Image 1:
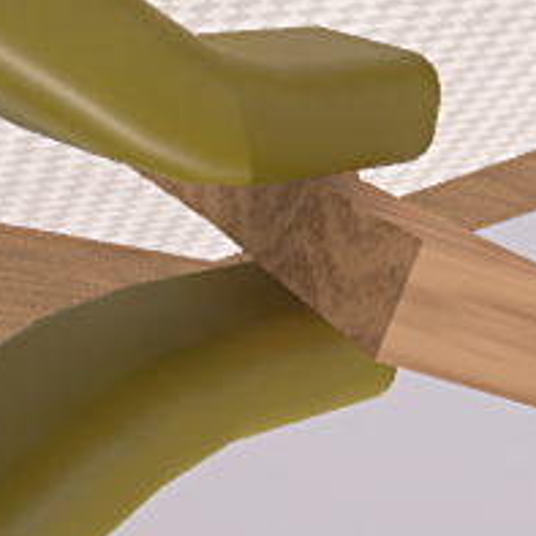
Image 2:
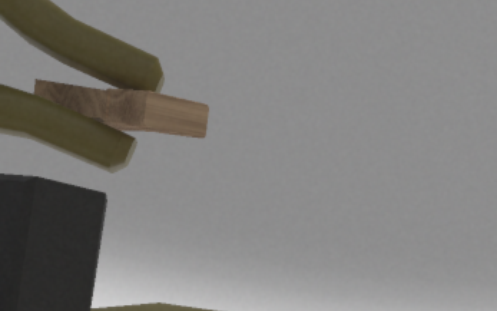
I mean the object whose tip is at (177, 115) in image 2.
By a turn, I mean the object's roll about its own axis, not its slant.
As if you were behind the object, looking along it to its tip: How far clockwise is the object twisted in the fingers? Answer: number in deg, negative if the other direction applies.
16
